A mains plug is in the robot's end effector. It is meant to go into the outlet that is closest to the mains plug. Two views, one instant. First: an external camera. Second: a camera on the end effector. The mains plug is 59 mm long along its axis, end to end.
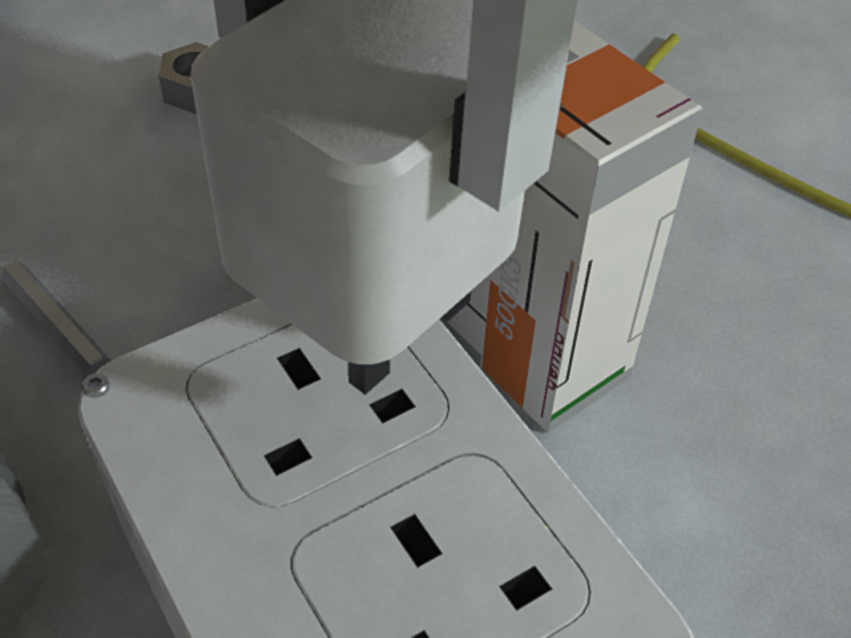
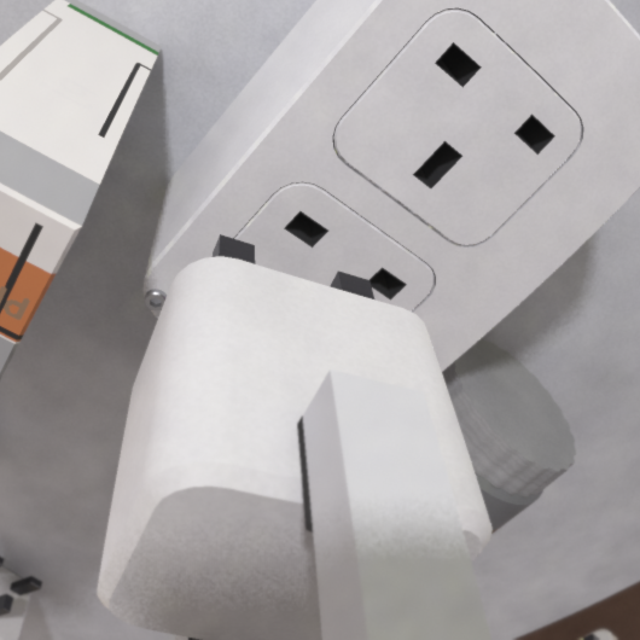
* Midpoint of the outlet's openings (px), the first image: (317, 395)
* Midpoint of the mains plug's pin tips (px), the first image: (372, 314)
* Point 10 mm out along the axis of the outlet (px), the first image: (313, 362)
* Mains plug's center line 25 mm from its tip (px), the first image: (371, 218)
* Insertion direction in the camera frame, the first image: [-0.02, 0.65, 0.76]
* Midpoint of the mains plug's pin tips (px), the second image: (272, 306)
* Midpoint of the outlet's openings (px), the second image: (317, 287)
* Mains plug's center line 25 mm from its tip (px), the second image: (278, 402)
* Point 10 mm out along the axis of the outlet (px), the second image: (320, 317)
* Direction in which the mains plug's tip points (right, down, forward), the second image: [0.00, -0.43, 0.90]
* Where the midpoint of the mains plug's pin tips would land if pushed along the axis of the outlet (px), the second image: (271, 257)
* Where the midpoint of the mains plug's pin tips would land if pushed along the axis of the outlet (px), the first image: (373, 369)
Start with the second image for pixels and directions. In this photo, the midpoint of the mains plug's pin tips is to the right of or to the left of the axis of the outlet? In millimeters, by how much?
8.9 mm left
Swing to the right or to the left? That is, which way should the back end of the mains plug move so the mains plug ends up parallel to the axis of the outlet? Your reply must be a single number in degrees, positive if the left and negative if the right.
1
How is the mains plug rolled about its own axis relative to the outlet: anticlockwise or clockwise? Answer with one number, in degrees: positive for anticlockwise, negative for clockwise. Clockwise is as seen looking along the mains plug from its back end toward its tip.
17
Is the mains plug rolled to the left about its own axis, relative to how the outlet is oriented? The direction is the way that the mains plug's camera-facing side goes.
Yes
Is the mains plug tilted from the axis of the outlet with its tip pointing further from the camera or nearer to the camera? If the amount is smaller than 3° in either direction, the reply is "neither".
neither
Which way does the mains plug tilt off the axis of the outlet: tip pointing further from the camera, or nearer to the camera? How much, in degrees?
1° further
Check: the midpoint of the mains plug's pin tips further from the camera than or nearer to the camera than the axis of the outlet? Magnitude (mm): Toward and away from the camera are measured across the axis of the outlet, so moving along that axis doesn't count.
8.5 mm nearer
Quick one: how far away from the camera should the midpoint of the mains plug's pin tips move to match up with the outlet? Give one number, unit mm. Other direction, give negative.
8.5
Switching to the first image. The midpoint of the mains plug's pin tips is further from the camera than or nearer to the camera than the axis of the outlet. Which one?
Further
